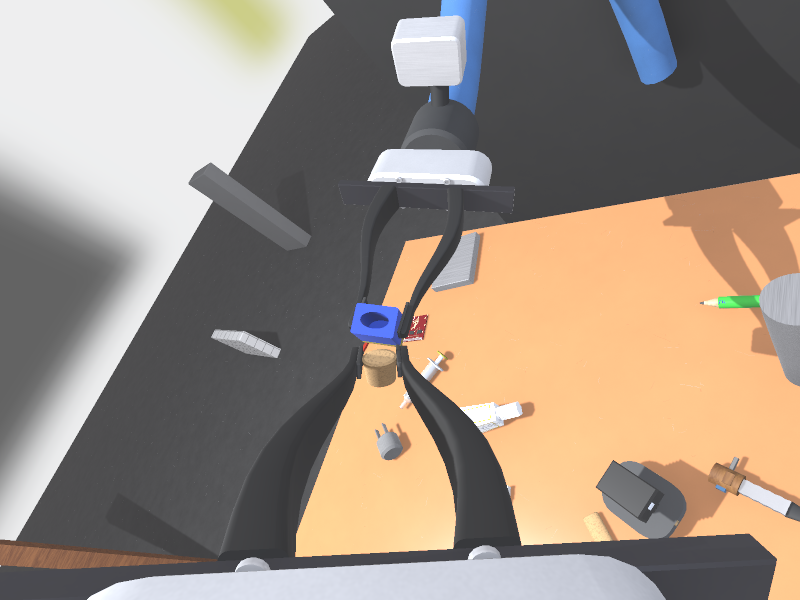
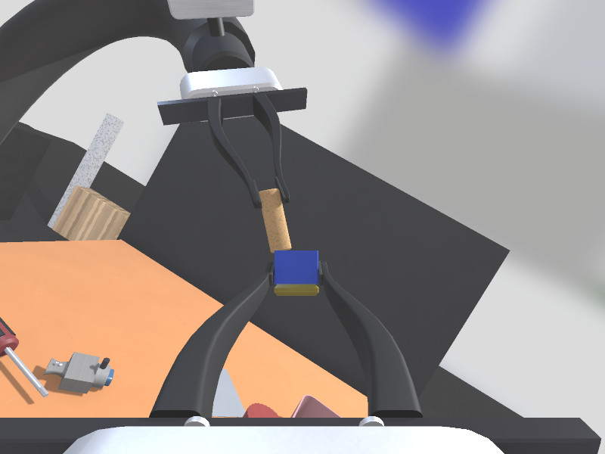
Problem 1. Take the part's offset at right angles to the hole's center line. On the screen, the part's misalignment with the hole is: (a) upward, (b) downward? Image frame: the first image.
(b) downward
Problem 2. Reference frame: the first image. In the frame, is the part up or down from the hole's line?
It's down from the line in the frame.
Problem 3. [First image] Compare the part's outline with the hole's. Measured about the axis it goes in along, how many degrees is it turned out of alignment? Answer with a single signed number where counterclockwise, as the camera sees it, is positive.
+18.6 degrees
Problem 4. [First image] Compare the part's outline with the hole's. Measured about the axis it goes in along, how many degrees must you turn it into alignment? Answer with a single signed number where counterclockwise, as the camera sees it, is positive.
-18.6 degrees
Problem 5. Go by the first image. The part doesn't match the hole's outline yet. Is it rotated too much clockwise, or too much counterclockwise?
It's rotated too much counterclockwise.
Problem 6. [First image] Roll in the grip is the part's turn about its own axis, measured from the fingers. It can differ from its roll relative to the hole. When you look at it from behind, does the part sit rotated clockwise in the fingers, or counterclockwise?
counterclockwise
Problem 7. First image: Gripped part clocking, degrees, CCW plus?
+5.0°
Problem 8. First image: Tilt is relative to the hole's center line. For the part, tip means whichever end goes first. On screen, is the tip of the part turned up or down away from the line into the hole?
down
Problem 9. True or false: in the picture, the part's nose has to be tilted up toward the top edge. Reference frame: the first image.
True
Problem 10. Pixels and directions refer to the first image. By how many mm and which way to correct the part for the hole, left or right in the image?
4.9 mm left
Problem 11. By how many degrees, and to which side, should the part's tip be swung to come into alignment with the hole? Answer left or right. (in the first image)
13.1 degrees, right
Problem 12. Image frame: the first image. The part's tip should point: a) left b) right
b
